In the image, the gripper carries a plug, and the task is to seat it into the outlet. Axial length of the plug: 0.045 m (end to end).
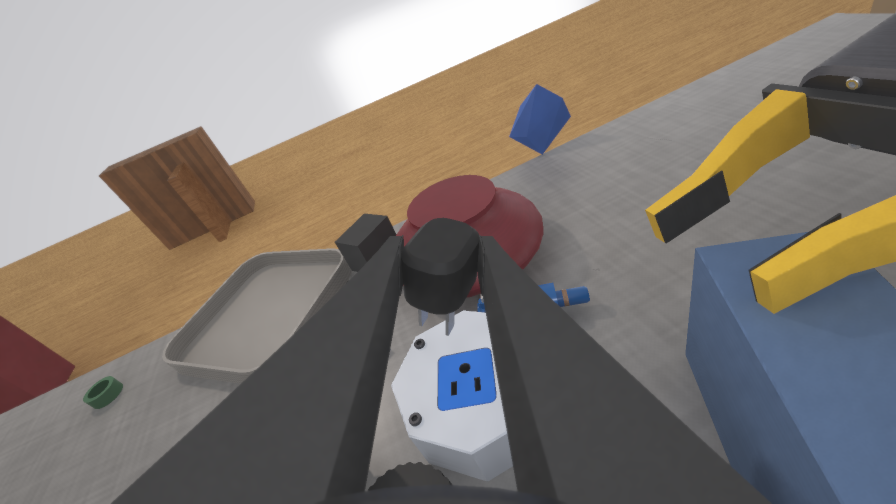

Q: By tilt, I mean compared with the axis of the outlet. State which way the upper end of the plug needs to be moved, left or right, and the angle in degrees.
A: Left, 17 degrees
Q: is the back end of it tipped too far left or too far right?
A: right
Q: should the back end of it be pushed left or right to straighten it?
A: left
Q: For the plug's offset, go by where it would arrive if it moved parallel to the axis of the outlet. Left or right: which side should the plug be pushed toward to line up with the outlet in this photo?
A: left
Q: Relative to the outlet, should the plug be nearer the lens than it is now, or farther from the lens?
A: Farther
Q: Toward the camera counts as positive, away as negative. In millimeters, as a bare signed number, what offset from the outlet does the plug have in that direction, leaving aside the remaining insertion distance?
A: 2.6
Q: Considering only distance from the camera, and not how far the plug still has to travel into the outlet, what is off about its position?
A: It is too close to the camera
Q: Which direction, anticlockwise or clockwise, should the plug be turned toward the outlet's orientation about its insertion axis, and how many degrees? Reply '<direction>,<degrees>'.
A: anticlockwise,24
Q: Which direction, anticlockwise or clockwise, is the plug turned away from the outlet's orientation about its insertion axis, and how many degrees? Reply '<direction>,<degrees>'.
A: clockwise,24
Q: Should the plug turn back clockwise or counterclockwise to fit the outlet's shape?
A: counterclockwise
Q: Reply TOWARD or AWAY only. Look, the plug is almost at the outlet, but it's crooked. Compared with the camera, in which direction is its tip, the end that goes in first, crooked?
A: AWAY
